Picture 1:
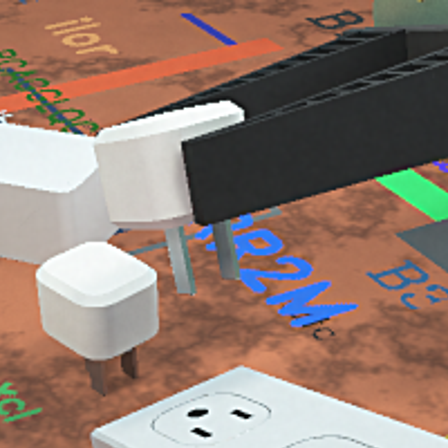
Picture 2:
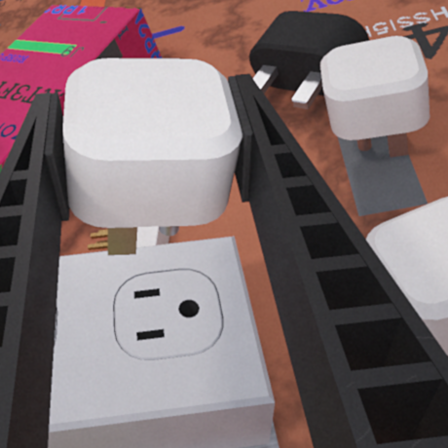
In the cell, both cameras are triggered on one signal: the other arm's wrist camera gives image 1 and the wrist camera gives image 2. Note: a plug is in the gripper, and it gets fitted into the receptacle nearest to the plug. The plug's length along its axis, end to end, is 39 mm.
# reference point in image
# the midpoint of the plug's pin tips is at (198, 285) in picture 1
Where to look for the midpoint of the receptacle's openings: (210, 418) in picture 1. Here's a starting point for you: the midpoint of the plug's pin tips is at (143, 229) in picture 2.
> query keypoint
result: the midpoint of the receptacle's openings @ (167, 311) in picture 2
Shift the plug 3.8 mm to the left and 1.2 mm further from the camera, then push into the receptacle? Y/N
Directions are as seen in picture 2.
No. That move goes the wrong way. Swing the plug's rear end 7° to the left and 3° further from the camera, pivoting on its tip. Shift the plug 3.8 mm to the right and 1.2 mm further from the camera. Then guide it straight in.

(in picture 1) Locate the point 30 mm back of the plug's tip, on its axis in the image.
(172, 157)

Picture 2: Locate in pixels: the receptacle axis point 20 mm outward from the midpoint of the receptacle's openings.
(163, 265)

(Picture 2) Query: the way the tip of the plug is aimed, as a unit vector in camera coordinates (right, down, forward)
[-0.07, 0.75, 0.66]

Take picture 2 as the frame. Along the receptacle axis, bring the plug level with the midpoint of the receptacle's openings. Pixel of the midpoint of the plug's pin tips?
(154, 316)

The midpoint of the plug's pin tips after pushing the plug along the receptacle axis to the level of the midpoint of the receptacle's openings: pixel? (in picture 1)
(222, 420)

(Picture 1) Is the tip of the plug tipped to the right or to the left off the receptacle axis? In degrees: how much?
right, 1°

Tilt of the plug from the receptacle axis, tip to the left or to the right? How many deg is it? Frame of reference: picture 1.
right, 1°
